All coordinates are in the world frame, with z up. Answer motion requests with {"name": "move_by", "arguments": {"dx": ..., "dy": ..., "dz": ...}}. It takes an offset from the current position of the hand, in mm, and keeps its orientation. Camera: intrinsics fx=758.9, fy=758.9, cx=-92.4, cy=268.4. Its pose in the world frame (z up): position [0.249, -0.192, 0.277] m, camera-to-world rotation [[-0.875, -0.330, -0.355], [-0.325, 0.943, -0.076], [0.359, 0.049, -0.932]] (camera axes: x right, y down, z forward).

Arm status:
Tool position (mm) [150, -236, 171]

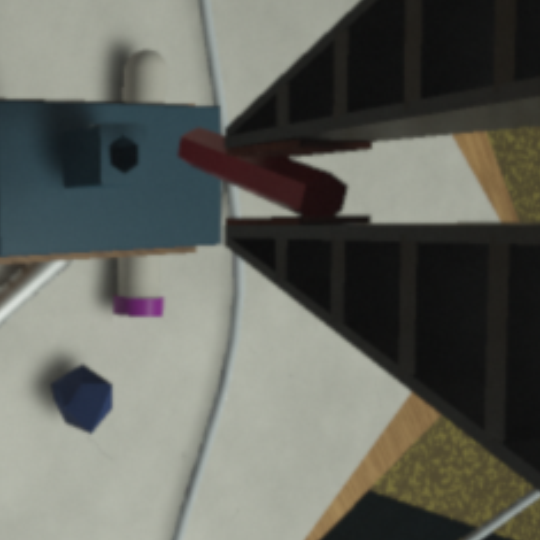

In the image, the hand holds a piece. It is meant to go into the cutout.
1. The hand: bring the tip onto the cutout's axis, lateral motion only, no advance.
{"name": "move_by", "arguments": {"dx": 5, "dy": 2, "dz": 0}}

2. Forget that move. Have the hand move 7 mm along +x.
{"name": "move_by", "arguments": {"dx": 7, "dy": 0, "dz": 0}}
